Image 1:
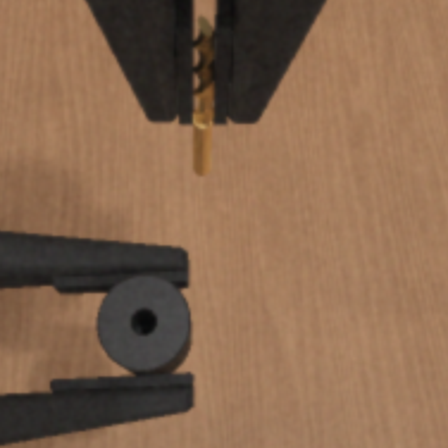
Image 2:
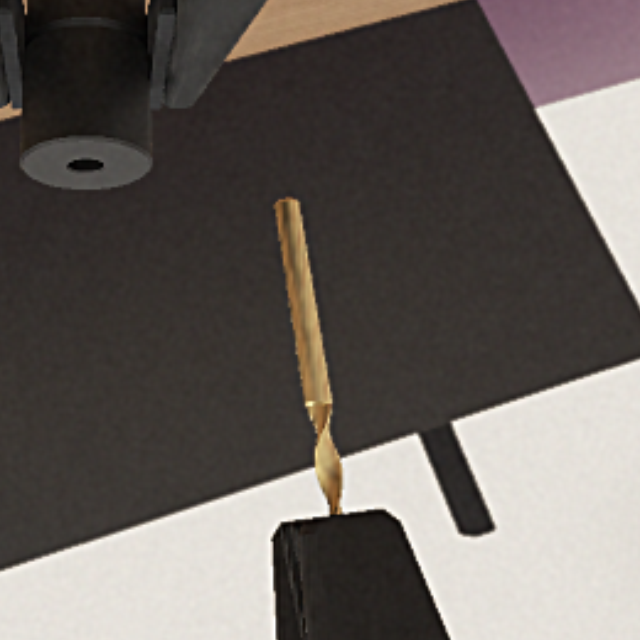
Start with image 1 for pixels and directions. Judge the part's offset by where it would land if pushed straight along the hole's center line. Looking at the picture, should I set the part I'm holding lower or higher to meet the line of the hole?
lower
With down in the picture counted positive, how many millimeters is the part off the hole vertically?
-27.6 mm
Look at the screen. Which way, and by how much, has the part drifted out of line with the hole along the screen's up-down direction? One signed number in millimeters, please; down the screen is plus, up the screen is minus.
-27.6 mm
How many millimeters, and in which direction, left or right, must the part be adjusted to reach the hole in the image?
10.0 mm, left
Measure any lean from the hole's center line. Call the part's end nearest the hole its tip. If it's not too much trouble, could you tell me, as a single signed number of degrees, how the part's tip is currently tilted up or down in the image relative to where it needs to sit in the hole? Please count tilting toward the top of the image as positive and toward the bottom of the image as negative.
-3°
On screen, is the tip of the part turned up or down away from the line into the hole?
down
